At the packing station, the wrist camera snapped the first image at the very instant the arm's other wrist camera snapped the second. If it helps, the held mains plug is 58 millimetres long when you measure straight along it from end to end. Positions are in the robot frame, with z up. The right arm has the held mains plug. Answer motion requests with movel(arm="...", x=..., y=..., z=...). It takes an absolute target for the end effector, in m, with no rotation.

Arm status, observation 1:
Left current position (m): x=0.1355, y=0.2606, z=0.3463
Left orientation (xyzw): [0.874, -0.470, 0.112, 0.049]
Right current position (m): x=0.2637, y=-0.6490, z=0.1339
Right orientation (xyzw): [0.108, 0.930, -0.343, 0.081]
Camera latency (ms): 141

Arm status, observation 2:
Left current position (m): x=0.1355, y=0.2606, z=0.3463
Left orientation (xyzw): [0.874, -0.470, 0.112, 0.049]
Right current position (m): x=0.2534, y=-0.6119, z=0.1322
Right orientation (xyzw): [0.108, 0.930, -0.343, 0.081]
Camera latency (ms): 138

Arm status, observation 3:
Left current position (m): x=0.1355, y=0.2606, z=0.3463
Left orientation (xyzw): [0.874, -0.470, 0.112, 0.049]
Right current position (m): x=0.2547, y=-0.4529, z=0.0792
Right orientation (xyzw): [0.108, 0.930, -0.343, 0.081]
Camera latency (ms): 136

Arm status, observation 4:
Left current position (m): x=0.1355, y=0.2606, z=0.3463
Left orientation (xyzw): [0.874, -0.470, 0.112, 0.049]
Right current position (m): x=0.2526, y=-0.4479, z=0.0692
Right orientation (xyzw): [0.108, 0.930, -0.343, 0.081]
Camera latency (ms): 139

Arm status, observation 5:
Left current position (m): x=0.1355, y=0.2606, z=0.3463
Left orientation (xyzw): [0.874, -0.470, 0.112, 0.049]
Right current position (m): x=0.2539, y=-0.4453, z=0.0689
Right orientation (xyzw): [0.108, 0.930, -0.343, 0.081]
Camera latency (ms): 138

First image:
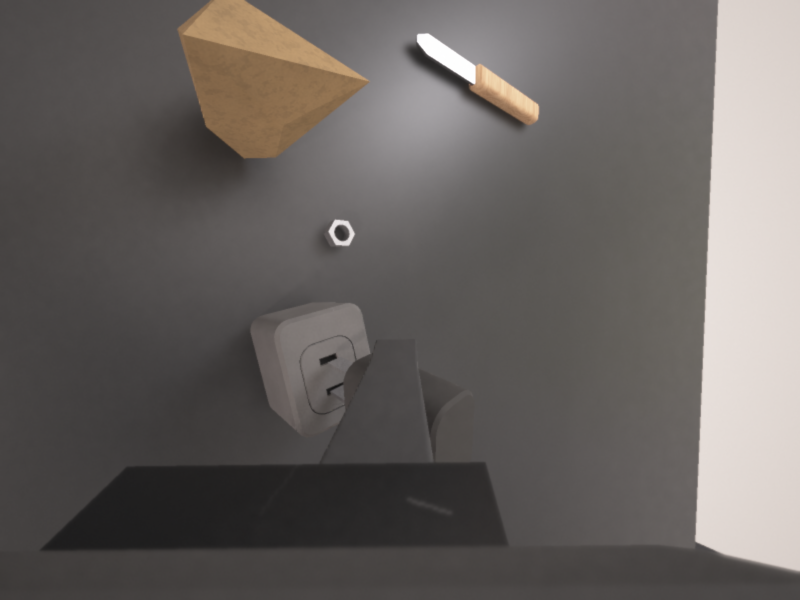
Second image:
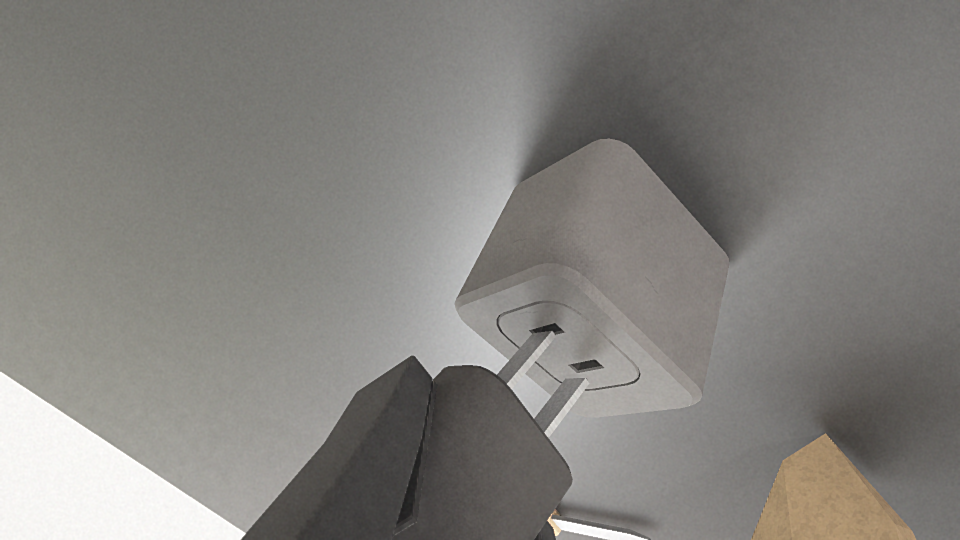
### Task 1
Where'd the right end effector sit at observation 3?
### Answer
x=0.2547, y=-0.4529, z=0.0792

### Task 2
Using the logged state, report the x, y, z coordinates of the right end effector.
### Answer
x=0.2539, y=-0.4453, z=0.0689

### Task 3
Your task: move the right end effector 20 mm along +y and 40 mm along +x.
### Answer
movel(arm="right", x=0.2939, y=-0.4253, z=0.0689)

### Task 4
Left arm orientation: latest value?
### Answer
[0.874, -0.470, 0.112, 0.049]
